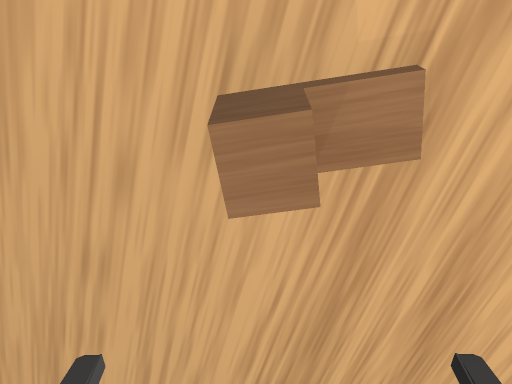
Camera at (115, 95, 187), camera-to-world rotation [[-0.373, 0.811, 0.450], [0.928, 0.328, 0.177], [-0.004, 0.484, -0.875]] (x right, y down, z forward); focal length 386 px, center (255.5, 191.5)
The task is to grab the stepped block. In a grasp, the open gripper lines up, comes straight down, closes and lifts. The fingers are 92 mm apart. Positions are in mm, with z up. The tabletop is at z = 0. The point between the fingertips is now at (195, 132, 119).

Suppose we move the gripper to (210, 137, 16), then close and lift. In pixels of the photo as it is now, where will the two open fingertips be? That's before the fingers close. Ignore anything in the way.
(175, 209) and (353, 208)

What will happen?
The fingers miss it, and close on air.

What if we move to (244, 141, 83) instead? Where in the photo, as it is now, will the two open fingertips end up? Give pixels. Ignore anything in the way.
(133, 363) and (358, 363)

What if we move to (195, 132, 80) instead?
(141, 265) and (404, 264)

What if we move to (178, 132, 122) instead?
(113, 326) and (501, 325)

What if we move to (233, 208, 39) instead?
(285, 309) and (461, 308)

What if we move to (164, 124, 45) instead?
(164, 143) and (399, 141)

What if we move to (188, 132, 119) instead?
(109, 344) and (468, 342)
